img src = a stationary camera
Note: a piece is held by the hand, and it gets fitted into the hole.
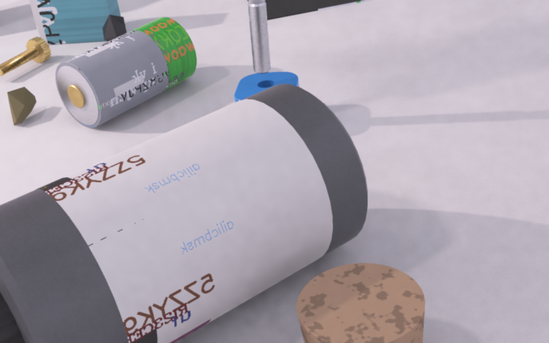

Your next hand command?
Tilt the piece's top 3° to the left, pivoting on its leading end. Move the piece 0.8 mm to the right and 4.5 mm away from the viewer. Then guide it straight in.

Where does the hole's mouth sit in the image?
(266, 83)

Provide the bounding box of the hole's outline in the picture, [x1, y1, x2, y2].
[257, 80, 274, 87]

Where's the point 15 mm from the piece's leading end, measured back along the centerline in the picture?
(259, 37)

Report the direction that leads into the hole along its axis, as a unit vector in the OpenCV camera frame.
[0.12, 0.85, 0.51]

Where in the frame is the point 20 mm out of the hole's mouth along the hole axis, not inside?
(260, 41)

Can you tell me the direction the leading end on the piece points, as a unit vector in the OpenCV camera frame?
[0.07, 0.85, 0.53]

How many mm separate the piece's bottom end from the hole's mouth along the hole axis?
8.3 mm

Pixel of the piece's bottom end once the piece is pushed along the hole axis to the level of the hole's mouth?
(264, 88)

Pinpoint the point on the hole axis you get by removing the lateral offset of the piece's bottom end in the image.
(263, 66)

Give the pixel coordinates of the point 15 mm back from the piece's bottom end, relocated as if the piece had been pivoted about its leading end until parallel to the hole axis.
(257, 37)
